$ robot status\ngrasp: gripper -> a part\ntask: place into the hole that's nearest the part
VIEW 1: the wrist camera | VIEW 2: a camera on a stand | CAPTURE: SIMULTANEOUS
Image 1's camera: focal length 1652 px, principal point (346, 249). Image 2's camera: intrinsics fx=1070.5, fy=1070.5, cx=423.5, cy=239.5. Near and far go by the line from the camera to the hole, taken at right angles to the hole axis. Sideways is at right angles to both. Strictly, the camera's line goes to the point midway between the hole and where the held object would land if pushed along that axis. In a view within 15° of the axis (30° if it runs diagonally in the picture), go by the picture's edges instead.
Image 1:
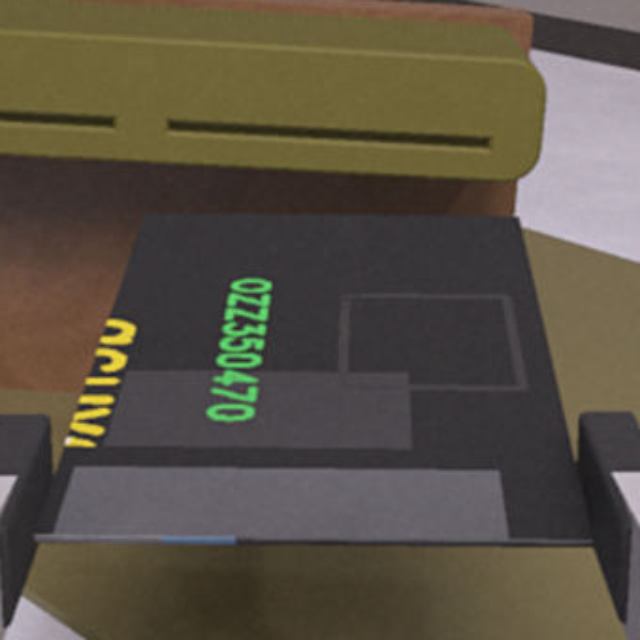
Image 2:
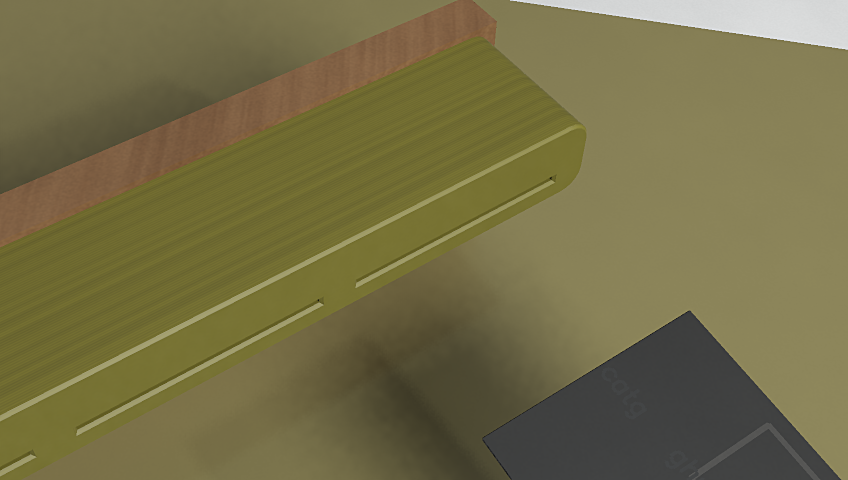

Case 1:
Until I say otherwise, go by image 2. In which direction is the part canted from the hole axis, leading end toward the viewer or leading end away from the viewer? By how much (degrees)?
Toward, 5°
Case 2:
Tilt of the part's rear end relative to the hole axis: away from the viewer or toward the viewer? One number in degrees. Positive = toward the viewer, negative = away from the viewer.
-5
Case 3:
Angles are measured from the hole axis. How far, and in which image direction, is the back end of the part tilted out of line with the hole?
4° to the left
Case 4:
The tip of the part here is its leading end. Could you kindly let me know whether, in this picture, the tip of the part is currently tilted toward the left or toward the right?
The tip is tilted toward the right.
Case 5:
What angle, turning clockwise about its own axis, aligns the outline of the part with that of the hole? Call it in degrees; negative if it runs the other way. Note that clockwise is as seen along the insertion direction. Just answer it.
3
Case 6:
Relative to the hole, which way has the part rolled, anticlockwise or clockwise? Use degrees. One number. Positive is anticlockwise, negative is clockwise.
3
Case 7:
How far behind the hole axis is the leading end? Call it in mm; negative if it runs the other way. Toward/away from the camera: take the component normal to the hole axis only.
1.8
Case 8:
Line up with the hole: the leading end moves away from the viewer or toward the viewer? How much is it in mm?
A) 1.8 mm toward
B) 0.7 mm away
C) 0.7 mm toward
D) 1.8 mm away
A
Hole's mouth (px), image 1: (329, 136)
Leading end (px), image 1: (331, 217)
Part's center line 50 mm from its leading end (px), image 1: (322, 373)
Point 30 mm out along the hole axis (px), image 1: (331, 179)
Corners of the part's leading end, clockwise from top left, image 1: (154, 212), (509, 215), (509, 221), (155, 218)
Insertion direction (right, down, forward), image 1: [-0.02, -0.28, 0.96]
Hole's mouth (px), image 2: (460, 228)
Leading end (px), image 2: (589, 372)
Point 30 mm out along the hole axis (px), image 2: (544, 318)
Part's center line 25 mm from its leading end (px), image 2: (668, 470)
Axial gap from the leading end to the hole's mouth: 44.7 mm
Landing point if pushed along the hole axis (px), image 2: (459, 234)
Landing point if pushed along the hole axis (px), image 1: (329, 147)
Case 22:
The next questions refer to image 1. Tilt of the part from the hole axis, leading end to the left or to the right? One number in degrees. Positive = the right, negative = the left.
2
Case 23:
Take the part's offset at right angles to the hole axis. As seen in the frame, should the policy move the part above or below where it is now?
Above
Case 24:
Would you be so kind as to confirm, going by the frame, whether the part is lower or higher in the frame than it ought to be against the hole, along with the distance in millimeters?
Lower, 2.0 mm
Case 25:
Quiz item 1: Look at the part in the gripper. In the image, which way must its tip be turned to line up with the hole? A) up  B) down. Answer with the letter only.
B
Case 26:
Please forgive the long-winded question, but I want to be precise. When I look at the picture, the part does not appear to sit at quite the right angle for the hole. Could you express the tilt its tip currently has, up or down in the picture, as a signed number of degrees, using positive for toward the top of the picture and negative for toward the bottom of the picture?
+6°
